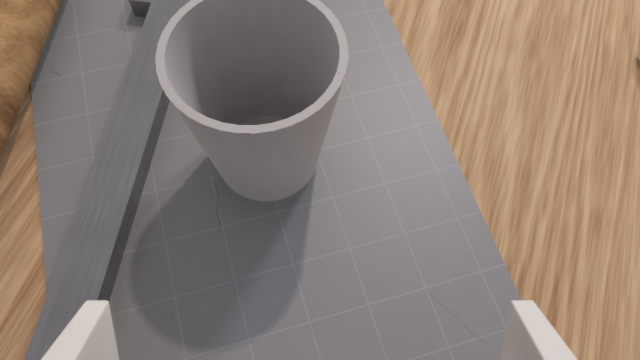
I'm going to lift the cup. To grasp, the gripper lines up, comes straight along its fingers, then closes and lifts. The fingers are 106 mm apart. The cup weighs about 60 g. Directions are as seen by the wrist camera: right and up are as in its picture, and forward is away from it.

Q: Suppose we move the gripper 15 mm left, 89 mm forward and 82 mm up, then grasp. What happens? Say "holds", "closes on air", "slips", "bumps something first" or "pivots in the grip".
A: holds

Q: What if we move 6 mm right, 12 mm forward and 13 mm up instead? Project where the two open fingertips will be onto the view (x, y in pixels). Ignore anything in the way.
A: (152, 280) and (511, 280)

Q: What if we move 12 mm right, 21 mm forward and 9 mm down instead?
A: (178, 346) and (518, 345)
